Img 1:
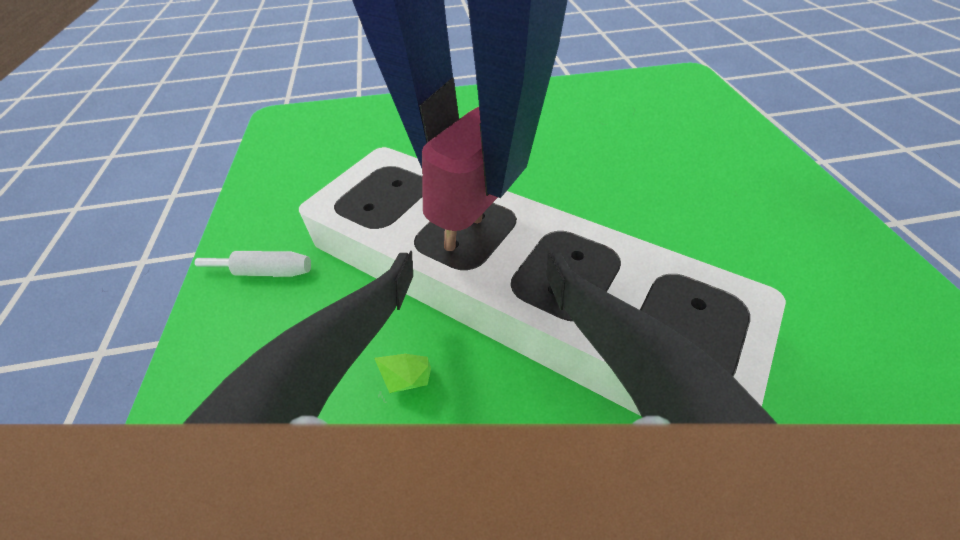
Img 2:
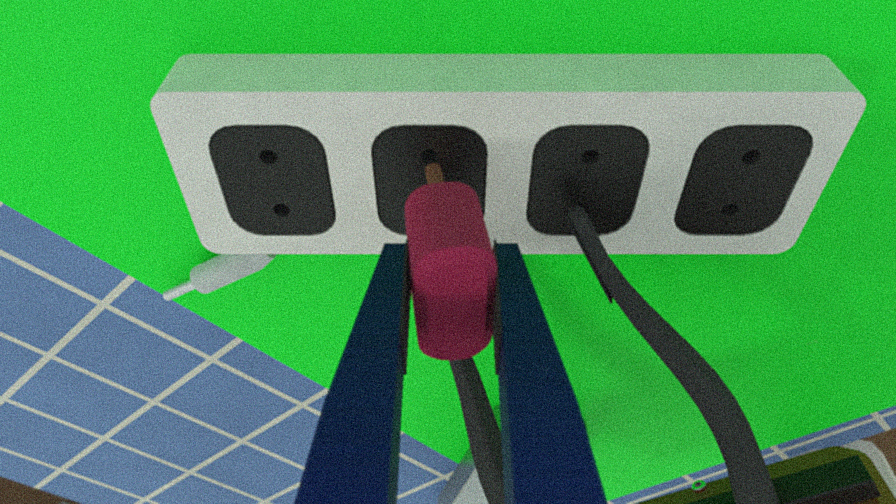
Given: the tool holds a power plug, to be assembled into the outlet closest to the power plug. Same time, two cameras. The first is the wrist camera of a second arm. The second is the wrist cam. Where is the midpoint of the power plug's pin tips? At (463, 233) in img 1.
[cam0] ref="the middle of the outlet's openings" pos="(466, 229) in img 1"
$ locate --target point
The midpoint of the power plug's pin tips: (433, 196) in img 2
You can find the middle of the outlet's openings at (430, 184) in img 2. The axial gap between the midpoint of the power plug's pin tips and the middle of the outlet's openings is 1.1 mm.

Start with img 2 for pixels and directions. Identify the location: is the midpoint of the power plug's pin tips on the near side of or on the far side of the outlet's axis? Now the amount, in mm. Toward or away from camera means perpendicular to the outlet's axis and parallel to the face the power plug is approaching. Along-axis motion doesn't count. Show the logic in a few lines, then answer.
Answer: Img 2: tip at (433, 196), outlet at (430, 184)
Img 1: tip at (463, 233), outlet at (466, 229)
Let g be the gap along the axis, d the offset away from img 2's camera, and s the offset to the right in img 2
s ≈ 1.1 mm
In img 2 it looks 3.2 mm out along the axis: 0.62 g + 0.79 d = 3.2
In img 1 it looks -1.4 mm out along the axis: 0.73 g - 0.52 d - 0.44 s = -1.4
Solving: g = 1.0 mm, d = 3.2 mm
Final answer: Far side, 3.2 mm
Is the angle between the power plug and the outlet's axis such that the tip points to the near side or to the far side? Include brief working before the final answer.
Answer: If it were straight, the power plug would be seen about 39° from end-on
It's seen about 37° from end-on
Its rear end leans 39 - 37 = 2° to the near side, so its tip points to the far side
Final answer: Far side
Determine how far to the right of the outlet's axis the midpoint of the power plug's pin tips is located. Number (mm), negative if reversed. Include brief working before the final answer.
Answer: Tip at (433, 196), outlet at (430, 184)
Gap along the axis ≈ 1.1 mm
Pushed straight in, it lands at (433, 193)
Its miss has a component of 3.9 px right
Scale that way ≈ 3.49 px/mm
Offset = 3.9 / 3.49 = 1.1 mm
Final answer: 1.1
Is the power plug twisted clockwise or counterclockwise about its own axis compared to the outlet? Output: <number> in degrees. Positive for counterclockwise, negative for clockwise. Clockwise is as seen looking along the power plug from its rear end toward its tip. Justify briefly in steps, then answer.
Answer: Across its tip, its midline runs from (426, 196) to (440, 195)
Matched to the outlet, that would run from (426, 196) to (440, 195)
So it's rolled about 0°
Final answer: 0
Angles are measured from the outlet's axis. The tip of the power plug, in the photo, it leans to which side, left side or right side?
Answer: left
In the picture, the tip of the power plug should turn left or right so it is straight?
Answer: right
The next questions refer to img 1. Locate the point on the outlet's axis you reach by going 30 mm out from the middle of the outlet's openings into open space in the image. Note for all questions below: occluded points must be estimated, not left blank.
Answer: (460, 167)
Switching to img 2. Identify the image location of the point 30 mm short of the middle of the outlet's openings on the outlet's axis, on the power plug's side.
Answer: (427, 258)
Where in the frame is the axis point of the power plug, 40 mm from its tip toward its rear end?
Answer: (453, 295)
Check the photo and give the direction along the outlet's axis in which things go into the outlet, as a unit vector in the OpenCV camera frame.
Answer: [0.00, -0.69, 0.72]
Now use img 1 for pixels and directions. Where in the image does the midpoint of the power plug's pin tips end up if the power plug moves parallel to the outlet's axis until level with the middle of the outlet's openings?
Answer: (463, 235)
